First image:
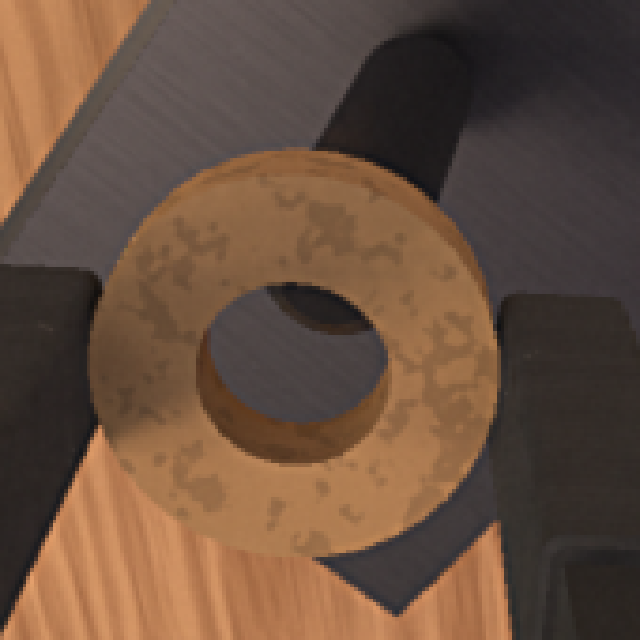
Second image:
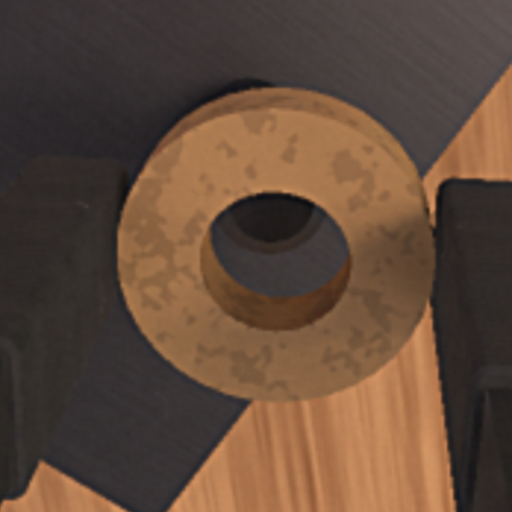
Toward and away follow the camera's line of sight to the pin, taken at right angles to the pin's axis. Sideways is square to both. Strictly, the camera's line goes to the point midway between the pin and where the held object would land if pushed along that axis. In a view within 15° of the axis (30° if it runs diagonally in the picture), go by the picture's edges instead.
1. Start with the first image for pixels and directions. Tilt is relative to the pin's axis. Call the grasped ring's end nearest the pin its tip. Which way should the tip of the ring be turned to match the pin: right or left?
Right
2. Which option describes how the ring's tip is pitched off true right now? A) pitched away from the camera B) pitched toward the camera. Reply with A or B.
A
